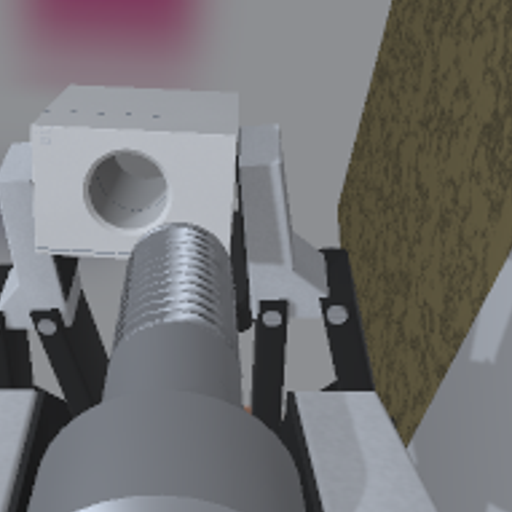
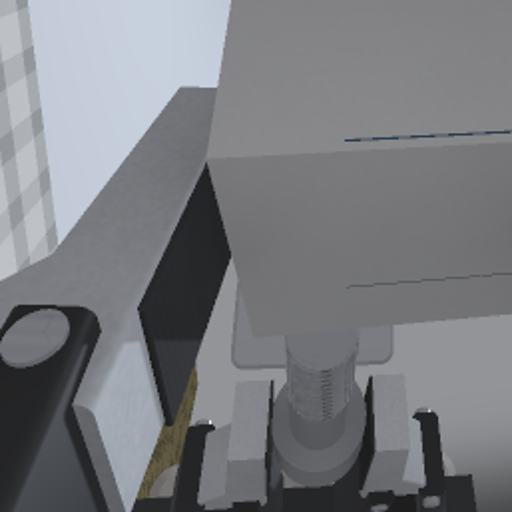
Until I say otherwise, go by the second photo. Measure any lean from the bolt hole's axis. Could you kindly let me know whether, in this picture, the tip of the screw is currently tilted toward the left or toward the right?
The tip is tilted toward the right.
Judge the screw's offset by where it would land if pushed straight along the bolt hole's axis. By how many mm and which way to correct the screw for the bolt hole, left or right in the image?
13.4 mm right
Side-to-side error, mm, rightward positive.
-13.4 mm
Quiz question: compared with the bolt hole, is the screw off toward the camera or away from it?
Away from it
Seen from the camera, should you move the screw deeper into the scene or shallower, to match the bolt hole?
Shallower
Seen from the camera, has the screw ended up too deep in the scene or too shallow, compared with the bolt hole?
Too deep
